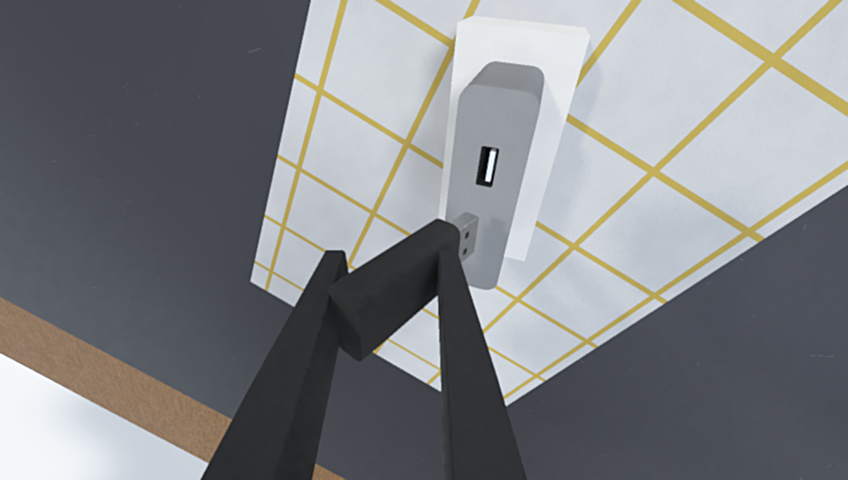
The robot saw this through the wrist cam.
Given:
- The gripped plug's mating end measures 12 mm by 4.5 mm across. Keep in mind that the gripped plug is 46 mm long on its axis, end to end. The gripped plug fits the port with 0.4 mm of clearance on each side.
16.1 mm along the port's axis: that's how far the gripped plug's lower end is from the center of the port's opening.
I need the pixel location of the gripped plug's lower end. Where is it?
[470, 232]

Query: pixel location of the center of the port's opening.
[487, 167]

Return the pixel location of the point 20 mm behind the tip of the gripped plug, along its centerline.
[426, 264]

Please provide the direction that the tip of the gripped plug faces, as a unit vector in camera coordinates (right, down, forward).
[0.61, -0.41, 0.68]

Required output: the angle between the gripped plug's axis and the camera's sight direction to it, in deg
42

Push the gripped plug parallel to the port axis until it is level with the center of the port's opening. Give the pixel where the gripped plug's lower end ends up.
[480, 204]

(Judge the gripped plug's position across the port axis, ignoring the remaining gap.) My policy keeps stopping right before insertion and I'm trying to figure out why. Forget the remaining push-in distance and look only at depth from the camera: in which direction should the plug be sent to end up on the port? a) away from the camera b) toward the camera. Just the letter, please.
b

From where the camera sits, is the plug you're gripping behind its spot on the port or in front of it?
Behind

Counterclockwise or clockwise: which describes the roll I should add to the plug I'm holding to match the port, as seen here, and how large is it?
Clockwise, 3°.

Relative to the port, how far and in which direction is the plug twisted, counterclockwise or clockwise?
It's twisted 3° counterclockwise.

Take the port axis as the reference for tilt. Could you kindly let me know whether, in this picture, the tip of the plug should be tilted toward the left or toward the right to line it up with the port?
The tip should be tilted toward the left.

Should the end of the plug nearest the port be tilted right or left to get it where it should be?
left
